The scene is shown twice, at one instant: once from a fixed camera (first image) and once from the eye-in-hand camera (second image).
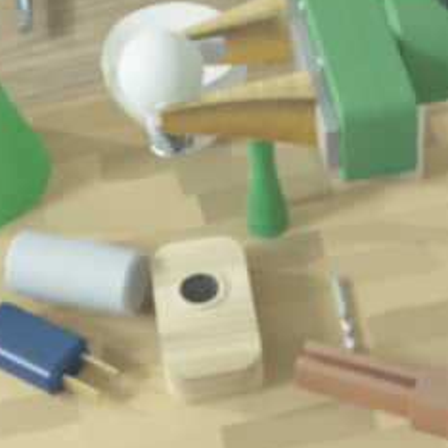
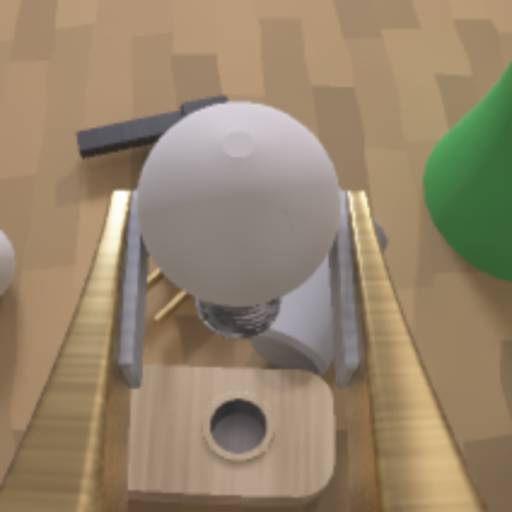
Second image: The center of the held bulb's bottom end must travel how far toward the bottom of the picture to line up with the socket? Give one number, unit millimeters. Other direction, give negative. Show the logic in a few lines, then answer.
Leading end at (238, 301), socket at (238, 426)
Gap along the axis ≈ 88.3 mm
Pushed straight in, it lands at (239, 419)
Its miss has a component of 6.7 px toward the top of the picture
Scale that way ≈ 3.1 px/mm
Offset = 6.7 / 3.1 = 2.2 mm
=> 2.2
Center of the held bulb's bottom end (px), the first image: (172, 142)
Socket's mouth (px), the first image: (199, 288)
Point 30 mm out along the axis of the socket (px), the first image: (192, 242)
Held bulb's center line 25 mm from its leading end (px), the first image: (165, 94)
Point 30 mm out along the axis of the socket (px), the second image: (238, 398)
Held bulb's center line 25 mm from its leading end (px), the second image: (238, 240)
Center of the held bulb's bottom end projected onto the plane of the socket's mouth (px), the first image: (194, 289)
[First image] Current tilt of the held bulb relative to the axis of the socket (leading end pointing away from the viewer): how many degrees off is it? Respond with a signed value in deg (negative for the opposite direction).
0
